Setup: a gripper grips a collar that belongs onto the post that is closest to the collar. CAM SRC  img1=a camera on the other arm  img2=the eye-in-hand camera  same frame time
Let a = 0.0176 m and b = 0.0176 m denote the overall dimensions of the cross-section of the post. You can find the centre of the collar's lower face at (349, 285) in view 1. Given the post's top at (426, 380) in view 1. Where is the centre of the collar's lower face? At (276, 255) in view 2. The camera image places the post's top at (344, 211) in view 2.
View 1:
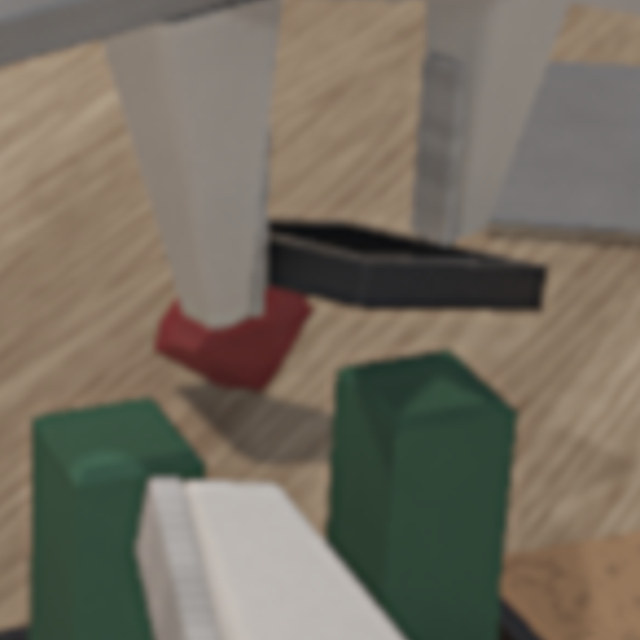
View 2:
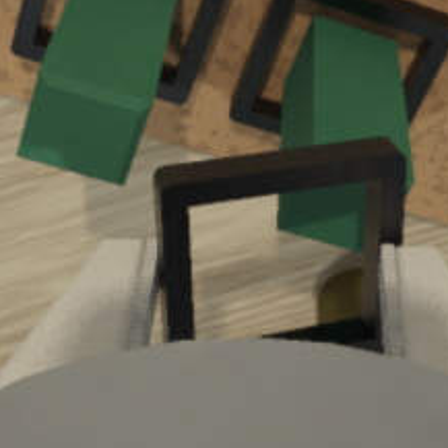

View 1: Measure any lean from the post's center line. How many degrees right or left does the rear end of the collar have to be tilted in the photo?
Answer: 4° left.
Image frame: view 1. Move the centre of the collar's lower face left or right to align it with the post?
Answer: Right
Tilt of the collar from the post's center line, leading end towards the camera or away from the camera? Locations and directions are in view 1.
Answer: Towards
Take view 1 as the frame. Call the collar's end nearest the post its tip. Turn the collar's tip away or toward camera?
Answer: away
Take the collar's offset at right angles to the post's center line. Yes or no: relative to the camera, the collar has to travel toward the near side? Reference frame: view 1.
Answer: No
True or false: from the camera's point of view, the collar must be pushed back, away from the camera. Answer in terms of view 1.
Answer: True
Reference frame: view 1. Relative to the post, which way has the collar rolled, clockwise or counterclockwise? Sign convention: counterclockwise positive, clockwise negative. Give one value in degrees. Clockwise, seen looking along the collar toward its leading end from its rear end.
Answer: 18
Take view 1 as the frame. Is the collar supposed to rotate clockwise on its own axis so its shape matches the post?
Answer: Yes
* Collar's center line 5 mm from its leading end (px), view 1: (355, 247)
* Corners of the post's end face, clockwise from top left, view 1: (350, 363), (449, 347), (504, 398), (401, 415)
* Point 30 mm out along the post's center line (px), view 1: (442, 175)
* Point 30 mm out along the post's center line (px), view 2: (350, 351)
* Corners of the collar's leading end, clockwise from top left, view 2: (151, 165), (391, 133), (383, 331), (164, 374)
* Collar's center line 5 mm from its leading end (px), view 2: (286, 273)
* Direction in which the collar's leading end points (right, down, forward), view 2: [-0.32, -0.40, 0.86]
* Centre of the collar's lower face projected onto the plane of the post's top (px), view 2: (279, 188)
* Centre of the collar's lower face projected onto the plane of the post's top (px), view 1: (342, 390)
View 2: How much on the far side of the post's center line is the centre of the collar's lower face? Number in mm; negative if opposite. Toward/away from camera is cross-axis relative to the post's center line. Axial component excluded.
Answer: -4.9
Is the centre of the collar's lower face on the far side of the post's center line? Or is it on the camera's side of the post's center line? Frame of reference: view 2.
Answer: Camera's side
